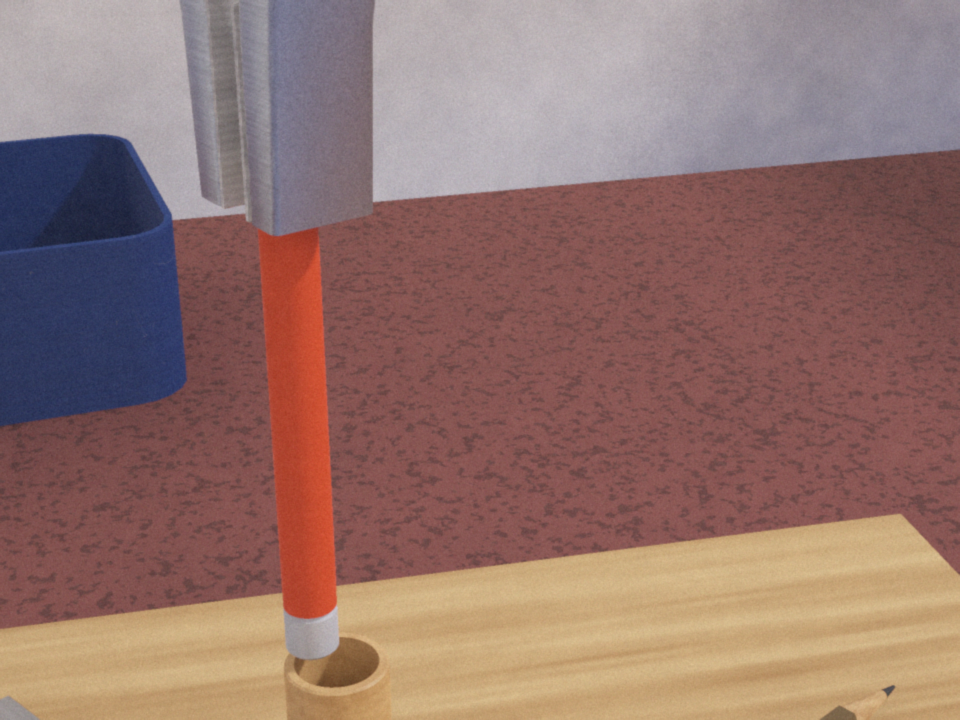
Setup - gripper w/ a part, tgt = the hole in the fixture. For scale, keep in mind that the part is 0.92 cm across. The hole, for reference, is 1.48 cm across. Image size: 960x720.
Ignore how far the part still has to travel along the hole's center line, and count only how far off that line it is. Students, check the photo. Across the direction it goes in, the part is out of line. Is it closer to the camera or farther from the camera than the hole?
Farther

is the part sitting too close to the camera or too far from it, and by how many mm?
too far from the camera, 2.0 mm

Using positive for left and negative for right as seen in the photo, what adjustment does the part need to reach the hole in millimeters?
-4.0 mm

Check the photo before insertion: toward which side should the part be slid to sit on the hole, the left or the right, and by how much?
The right, 4.0 mm
